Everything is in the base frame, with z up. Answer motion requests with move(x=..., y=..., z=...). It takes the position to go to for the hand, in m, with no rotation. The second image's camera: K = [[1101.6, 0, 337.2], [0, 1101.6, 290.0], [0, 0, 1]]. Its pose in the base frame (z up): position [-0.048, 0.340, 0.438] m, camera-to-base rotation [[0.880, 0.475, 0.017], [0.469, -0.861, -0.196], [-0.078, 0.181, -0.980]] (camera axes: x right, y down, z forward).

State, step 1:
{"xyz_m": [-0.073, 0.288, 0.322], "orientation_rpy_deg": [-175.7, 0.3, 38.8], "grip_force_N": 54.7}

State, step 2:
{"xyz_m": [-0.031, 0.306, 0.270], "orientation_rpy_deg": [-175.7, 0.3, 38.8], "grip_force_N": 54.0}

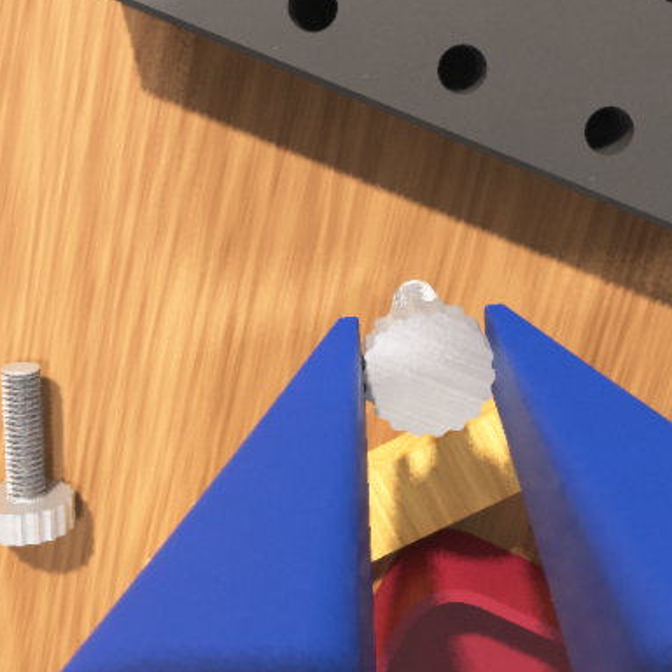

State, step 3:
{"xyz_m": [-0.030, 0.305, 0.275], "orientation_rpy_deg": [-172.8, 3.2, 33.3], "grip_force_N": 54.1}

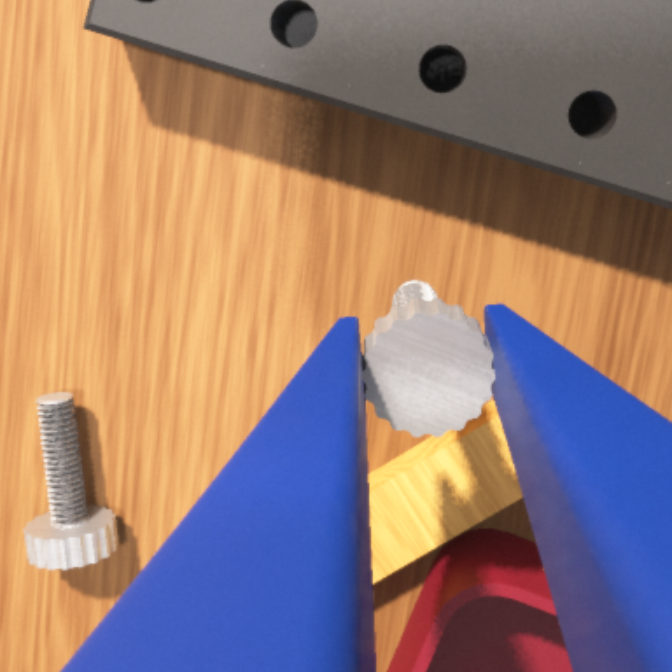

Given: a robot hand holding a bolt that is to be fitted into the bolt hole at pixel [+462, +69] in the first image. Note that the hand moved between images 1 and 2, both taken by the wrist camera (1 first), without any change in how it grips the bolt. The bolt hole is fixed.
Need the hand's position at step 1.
[-0.073, 0.288, 0.322]
